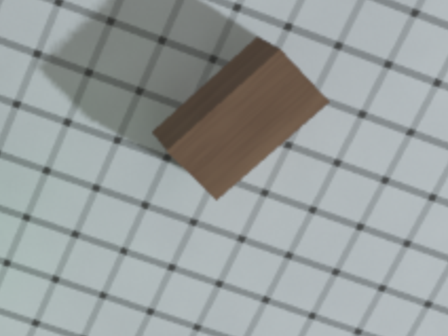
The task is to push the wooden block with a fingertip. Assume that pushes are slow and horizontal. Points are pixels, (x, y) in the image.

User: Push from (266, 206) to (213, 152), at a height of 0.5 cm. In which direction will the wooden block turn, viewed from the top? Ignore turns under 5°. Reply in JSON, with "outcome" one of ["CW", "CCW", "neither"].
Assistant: {"outcome": "CW"}
